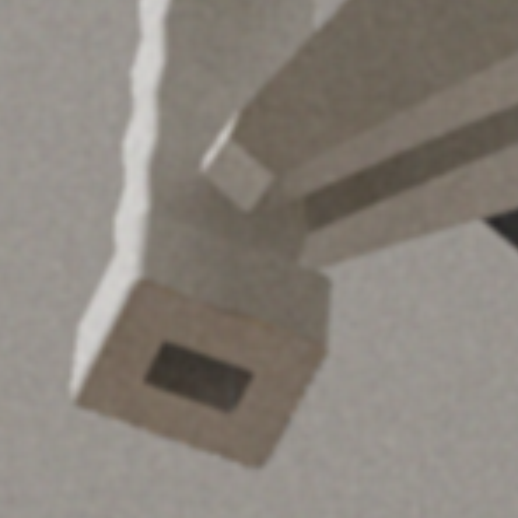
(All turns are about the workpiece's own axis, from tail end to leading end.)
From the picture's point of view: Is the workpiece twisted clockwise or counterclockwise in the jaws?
counterclockwise
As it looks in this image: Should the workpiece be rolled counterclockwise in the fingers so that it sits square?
no
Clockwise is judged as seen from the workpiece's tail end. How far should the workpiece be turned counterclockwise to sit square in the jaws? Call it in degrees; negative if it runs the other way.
+7
